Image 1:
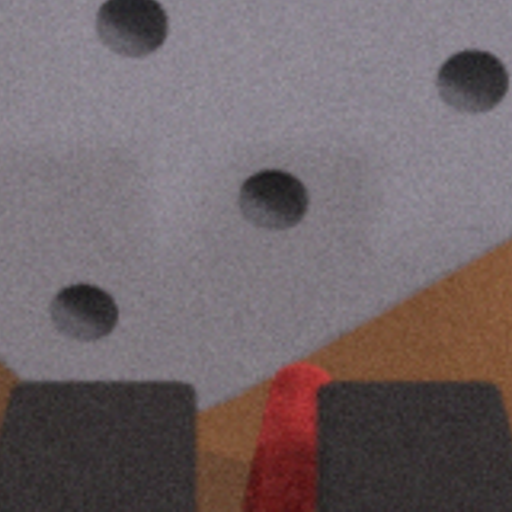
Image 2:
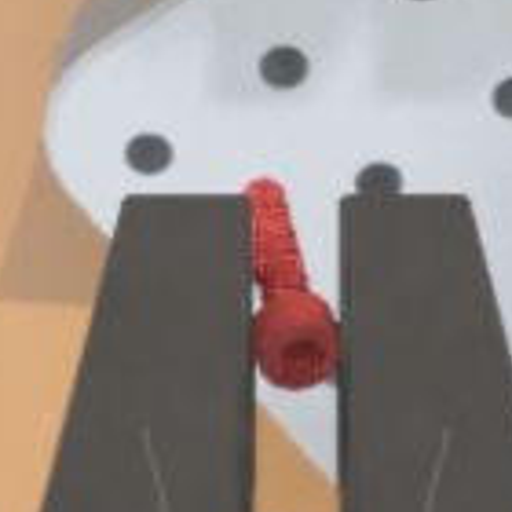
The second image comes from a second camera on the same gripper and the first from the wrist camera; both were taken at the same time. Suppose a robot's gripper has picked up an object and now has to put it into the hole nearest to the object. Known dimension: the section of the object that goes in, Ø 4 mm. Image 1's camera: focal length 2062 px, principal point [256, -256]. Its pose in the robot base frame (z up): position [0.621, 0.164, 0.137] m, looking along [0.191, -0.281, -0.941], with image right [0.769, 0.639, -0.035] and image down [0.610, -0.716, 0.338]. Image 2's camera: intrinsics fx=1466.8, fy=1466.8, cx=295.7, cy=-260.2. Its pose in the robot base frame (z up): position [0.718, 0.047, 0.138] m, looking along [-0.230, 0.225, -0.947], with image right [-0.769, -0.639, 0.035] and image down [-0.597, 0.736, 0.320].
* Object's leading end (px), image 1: [303, 388]
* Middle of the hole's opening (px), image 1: [273, 200]
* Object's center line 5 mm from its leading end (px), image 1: [291, 445]
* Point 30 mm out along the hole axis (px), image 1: [258, 498]
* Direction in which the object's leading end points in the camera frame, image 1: [0.16, -0.37, 0.92]
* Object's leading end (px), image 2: [262, 197]
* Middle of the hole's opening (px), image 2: [283, 67]
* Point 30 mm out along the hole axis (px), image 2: [294, 274]
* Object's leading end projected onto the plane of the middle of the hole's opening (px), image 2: [259, 67]
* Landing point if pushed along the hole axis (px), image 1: [307, 201]
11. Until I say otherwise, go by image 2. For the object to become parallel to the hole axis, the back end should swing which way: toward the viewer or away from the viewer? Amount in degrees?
2° away
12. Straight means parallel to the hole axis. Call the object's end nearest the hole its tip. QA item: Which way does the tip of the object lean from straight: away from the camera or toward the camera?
The tip leans 2° away from the camera.
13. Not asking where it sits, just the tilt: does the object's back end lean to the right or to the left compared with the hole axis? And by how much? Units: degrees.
7° right
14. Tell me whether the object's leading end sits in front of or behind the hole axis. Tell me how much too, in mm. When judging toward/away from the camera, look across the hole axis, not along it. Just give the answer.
0.1 mm in front
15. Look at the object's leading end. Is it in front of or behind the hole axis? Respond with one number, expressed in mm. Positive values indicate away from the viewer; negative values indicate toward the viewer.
-0.1
